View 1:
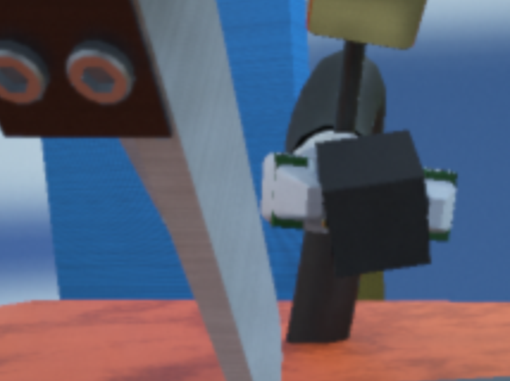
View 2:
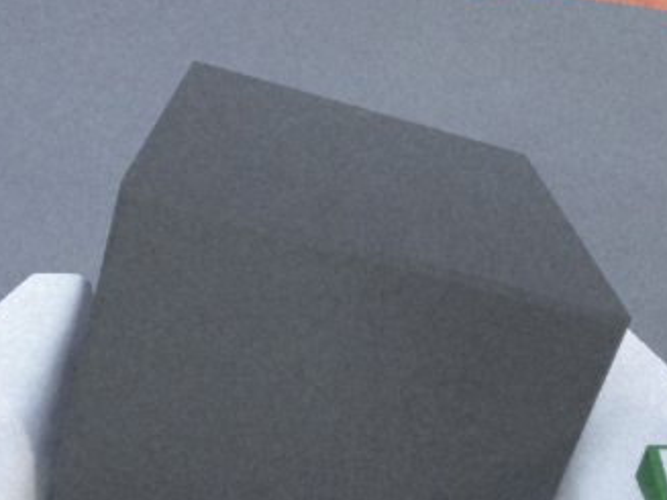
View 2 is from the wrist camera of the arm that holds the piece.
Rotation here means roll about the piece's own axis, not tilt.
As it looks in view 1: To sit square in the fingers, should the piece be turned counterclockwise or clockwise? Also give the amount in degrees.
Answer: 15° clockwise
